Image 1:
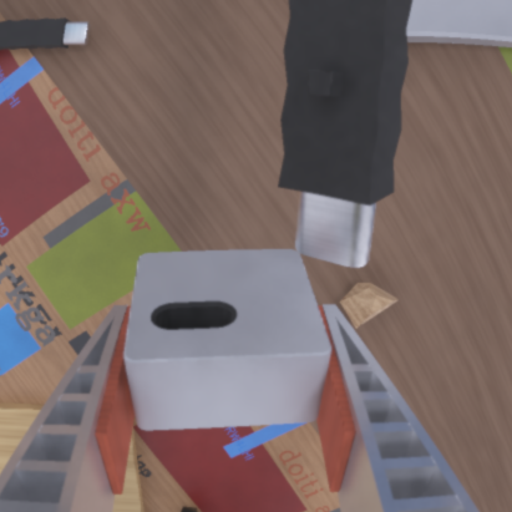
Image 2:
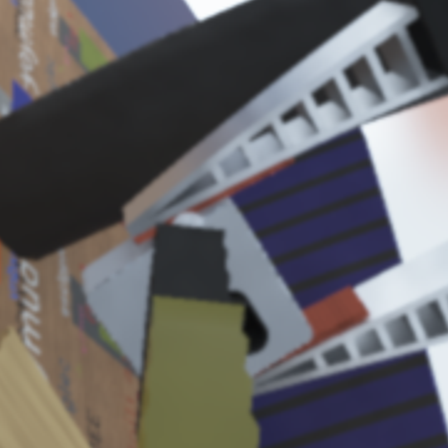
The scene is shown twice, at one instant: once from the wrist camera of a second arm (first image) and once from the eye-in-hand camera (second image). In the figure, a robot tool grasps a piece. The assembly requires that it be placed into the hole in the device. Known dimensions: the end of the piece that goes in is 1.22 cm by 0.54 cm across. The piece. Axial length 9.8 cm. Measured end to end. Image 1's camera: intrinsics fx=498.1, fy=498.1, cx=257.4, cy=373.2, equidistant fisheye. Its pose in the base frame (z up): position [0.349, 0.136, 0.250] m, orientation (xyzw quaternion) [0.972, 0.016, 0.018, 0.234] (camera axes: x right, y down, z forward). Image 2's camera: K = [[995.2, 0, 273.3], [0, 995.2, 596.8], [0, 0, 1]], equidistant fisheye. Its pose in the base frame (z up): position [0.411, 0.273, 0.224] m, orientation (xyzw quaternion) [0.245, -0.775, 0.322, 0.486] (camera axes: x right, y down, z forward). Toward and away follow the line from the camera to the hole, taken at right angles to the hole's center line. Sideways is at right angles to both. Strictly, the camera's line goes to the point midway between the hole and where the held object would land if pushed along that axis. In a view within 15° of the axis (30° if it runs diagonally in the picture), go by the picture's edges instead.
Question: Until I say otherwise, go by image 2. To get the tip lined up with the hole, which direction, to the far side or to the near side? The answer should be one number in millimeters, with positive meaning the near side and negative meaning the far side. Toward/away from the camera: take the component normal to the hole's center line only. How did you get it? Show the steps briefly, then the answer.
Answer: Image 2: tip at [185, 245], hole at [240, 322]
Image 1: tip at [331, 255], hole at [193, 314]
Let g be the gap along the axis, d the offset away from image 2's camera, and s the offset to the right in image 2
s ≈ -2.2 mm
In image 2 it looks -15.9 mm out along the axis: 0.37 g + 0.93 d + 0.01 s = -15.9
In image 1 it looks 8.5 mm out along the axis: 0.8 g + 0.07 d - 0.6 s = 8.5
Solving: g = 10.8 mm, d = -21.4 mm
Answer: -21.4
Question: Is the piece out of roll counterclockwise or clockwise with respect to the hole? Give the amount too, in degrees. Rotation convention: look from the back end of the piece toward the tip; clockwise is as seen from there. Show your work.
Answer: Across its tip, its midline runs from [170, 243] to [200, 247]
Matched to the hole, that would run from [172, 252] to [198, 237]
So it's rolled about 39° clockwise
Answer: clockwise, 39°
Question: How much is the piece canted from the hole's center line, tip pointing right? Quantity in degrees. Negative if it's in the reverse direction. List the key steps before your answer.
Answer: Tip at [185, 245]
50 mm back along its center line: [184, 380]
If it were straight, that would be at [236, 349]
The difference has a component of 60.7 px left
At about 8.19 px/mm, that's 60.7 / 8.19 = 7.4 mm
Its back end leans asin(7.4 / 50) = 9° that way, so its tip points right
Answer: 9
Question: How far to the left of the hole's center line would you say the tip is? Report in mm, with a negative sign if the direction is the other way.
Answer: 2.2
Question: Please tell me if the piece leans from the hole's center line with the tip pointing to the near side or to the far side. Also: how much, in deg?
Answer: near side, 1°
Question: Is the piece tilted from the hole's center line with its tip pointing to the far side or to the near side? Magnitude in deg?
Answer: near side, 1°
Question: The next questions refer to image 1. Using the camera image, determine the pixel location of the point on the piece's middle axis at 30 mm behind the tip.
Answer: [347, 60]
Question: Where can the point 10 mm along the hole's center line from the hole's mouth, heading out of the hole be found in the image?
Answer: [191, 262]
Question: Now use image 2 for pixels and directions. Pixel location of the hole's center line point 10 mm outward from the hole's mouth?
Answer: [250, 341]
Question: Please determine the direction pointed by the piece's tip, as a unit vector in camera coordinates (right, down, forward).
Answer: [-0.07, -0.64, 0.77]
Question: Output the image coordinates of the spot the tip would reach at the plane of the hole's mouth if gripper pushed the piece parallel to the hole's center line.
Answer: [178, 230]
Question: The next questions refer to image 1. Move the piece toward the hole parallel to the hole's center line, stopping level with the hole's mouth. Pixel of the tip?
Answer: [322, 310]
